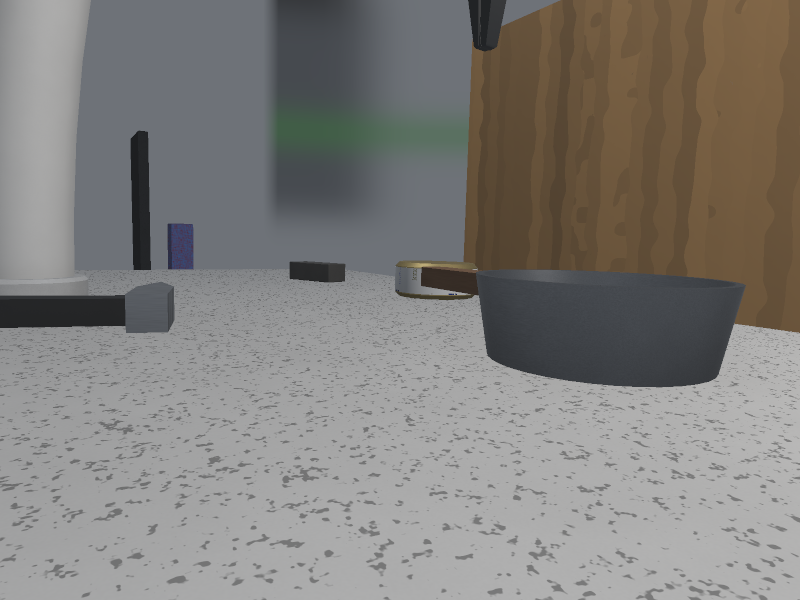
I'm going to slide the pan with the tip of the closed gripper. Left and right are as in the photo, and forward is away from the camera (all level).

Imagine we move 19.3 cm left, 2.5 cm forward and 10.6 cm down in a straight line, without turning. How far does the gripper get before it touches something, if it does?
All the way
